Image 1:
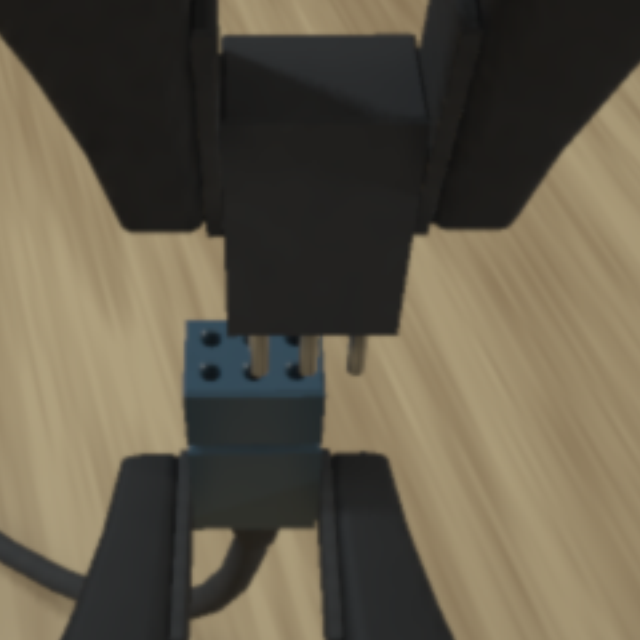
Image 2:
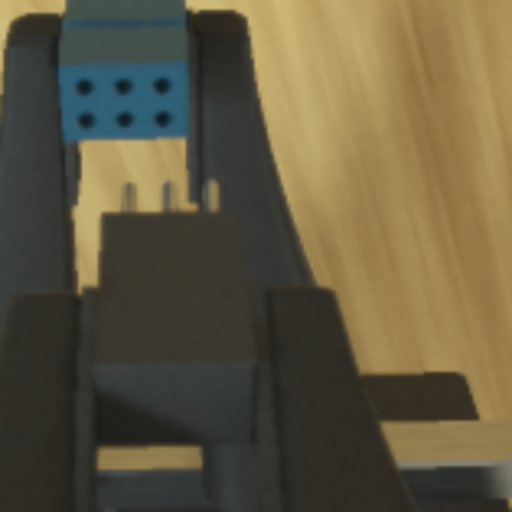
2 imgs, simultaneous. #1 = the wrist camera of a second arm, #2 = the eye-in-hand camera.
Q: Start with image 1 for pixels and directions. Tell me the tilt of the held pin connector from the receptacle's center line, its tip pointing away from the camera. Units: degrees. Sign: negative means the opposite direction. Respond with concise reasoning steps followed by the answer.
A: If it were straight, the held pin connector would be seen about 38° from end-on
It's seen about 38° from end-on
Its tail end leans 38 - 38 = 0°
Answer: 0
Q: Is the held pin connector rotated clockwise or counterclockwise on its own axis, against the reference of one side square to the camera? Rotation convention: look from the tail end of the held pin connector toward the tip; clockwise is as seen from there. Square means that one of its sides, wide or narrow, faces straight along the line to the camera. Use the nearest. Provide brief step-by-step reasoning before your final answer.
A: Across its tip, its midline runs from [252, 350] to [360, 349]
Square to the camera, that would run from [253, 346] to [360, 353]
So it's rolled about 5° counterclockwise
Answer: Counterclockwise
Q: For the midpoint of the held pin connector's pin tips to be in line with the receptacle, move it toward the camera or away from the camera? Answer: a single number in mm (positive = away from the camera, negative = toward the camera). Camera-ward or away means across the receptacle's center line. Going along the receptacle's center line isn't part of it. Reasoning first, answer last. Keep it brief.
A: Image 1: tip at [306, 349], receptacle at [253, 354]
Image 2: tip at [170, 204], receptacle at [124, 104]
Let g be the gap along the axis, d the offset away from image 1's camera, and s the offset to the right in image 1
s ≈ 4.1 mm
In image 1 it looks 0.3 mm out along the axis: 0.61 g + 0.8 d - 0.03 s = 0.3
In image 2 it looks 8.6 mm out along the axis: 0.52 g - 0.86 d - 0.02 s = 8.6
Solving: g = 7.8 mm, d = -5.4 mm
Answer: 5.4
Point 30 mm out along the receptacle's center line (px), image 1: [250, 60]
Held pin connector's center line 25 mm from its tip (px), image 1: [321, 80]
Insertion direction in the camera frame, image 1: [0.00, 0.65, 0.76]
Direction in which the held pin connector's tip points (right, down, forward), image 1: [0.00, 0.65, 0.76]
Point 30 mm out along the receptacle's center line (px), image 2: [117, 321]
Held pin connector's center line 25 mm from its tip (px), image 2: [176, 404]
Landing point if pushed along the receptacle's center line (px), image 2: [169, 155]
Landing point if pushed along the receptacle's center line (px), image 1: [303, 409]
